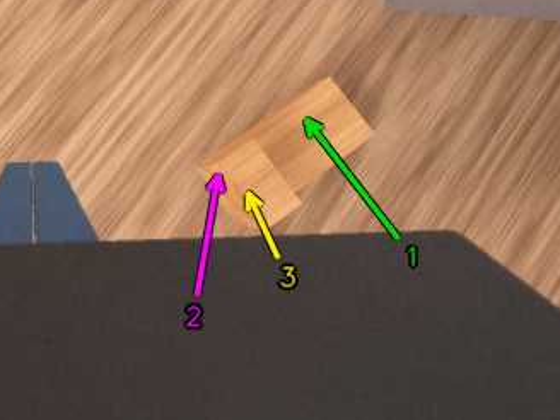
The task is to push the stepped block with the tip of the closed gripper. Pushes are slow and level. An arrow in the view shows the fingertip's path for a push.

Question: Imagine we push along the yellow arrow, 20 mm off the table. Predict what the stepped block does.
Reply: It slides, and turns clockwise by about 20° (seen from above).

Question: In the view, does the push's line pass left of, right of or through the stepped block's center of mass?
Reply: Left of it

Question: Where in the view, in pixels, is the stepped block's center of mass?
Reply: [276, 159]

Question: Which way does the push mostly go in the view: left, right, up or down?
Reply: up

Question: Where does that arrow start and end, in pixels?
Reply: From [277, 256] to [248, 194]
